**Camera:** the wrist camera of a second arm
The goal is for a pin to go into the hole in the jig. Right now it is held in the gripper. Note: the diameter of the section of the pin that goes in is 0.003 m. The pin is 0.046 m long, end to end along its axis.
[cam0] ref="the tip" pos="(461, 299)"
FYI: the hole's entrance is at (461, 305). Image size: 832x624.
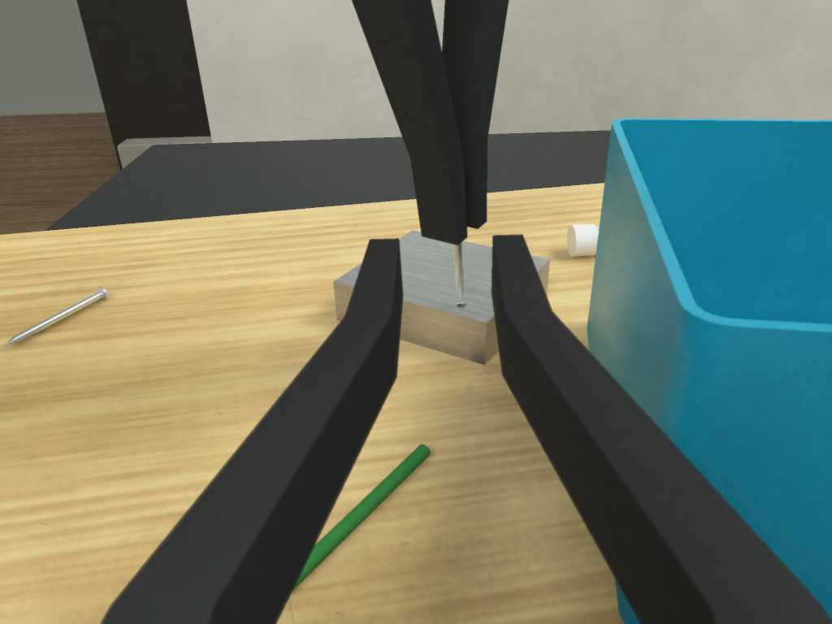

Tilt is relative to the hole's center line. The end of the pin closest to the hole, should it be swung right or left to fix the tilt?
It should be swung left.

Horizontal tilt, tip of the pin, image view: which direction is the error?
Right

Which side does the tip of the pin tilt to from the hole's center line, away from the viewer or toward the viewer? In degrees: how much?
away, 5°

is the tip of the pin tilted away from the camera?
yes

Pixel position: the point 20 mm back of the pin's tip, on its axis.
(458, 251)

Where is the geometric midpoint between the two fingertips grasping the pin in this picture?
(454, 228)

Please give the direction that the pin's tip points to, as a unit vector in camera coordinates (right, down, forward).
[0.09, 0.82, 0.56]

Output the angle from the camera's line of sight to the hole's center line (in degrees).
61°

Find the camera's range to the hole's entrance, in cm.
23.7 cm

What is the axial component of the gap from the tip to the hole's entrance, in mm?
2 mm

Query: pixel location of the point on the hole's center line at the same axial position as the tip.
(461, 299)

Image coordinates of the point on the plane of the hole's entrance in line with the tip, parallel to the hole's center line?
(461, 305)
